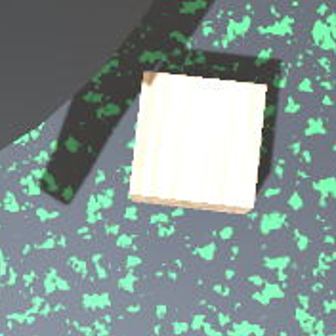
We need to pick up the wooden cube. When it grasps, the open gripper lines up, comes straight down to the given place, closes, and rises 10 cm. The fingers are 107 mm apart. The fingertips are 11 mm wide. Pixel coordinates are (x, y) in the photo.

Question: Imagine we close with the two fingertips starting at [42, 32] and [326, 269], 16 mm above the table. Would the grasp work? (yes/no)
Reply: yes
